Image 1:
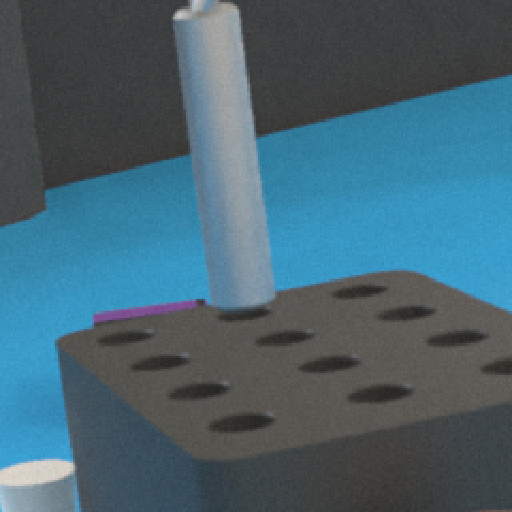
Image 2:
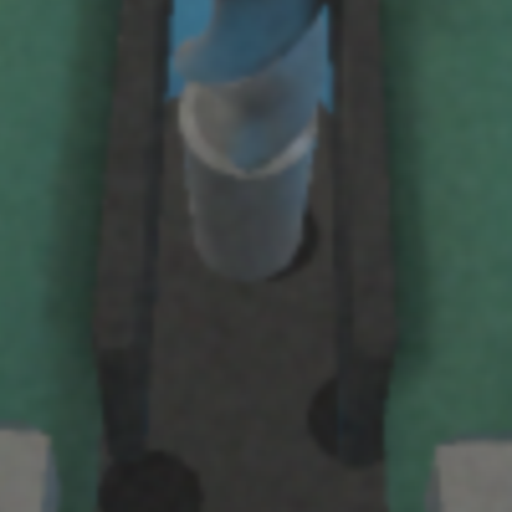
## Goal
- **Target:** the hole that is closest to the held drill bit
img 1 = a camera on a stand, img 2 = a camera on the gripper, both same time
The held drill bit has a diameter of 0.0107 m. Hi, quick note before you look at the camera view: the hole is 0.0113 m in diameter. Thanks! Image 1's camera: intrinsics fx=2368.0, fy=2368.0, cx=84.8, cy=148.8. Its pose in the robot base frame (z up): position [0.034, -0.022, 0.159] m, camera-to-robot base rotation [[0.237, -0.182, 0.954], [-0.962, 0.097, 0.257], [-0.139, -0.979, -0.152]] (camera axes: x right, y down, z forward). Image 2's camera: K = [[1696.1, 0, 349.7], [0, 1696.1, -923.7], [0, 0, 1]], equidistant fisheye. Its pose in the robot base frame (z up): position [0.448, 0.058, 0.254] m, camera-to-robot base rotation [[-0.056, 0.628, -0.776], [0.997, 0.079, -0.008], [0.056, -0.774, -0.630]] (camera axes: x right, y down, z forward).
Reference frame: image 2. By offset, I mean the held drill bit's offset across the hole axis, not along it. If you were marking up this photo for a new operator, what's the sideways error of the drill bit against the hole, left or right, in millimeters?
Left, 2.4 mm
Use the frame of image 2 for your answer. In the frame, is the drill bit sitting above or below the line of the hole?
Below
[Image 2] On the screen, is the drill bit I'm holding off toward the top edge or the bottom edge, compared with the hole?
bottom
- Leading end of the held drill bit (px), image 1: [244, 306]
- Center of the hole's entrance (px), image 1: [241, 421]
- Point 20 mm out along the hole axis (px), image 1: [225, 304]
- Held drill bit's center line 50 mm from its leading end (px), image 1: [204, 7]
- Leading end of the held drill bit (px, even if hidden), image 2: [246, 234]
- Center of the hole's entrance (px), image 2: [268, 233]
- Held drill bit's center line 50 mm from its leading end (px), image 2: [248, 110]
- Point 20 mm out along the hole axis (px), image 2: [270, 196]
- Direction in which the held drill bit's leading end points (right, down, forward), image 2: [-0.06, 0.77, 0.63]
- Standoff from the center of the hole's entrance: 18.5 mm
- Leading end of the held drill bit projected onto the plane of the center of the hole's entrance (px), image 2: [245, 265]
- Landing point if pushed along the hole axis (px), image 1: [258, 413]
